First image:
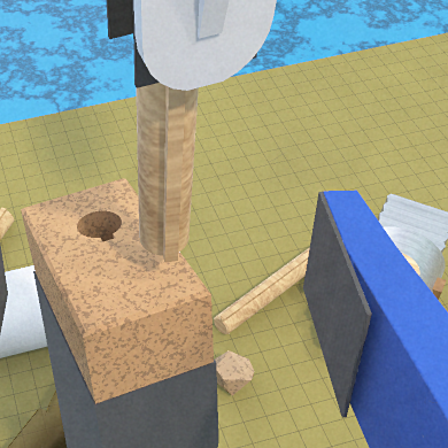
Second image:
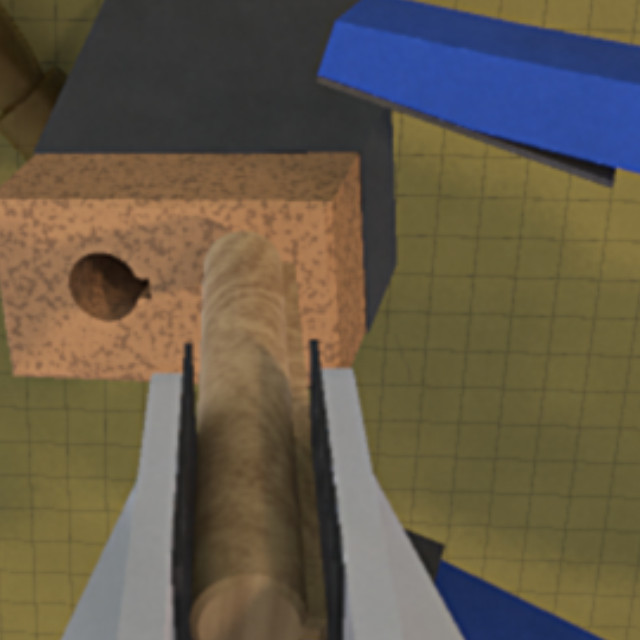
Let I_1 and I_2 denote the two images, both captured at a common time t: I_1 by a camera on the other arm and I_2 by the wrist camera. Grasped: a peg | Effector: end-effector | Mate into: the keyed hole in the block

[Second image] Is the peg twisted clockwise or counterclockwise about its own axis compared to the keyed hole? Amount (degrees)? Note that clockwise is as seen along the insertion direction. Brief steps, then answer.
Across its leading end, its midline runs from x=203, y=261 to x=281, y=269
Matched to the keyed hole, that would run from x=203, y=268 to x=282, y=262
So it's rolled about 11° clockwise
Answer: 11° clockwise

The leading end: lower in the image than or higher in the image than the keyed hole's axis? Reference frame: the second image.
Higher

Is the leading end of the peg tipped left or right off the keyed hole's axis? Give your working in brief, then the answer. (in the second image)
Leading end at x=242, y=265
50 mm back along its center line: x=246, y=487
If it were straight, that would be at x=107, y=479
The difference has a component of 136.3 px right
At about 11.11 px/mm, that's 136.3 / 11.11 = 12.3 mm
Its rear end leans asin(12.3 / 50) = 14° that way, so its leading end points left
Answer: Left
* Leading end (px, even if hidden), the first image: x=163, y=238
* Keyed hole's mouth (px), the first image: x=99, y=224
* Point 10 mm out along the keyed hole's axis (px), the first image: x=93, y=183
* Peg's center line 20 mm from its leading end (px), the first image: x=165, y=159
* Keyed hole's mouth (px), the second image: x=103, y=287
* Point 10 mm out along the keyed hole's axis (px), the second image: x=77, y=319
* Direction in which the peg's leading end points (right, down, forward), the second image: [0.04, -0.45, 0.89]
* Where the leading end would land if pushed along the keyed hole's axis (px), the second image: x=257, y=241
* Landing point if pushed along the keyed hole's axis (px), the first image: x=166, y=270
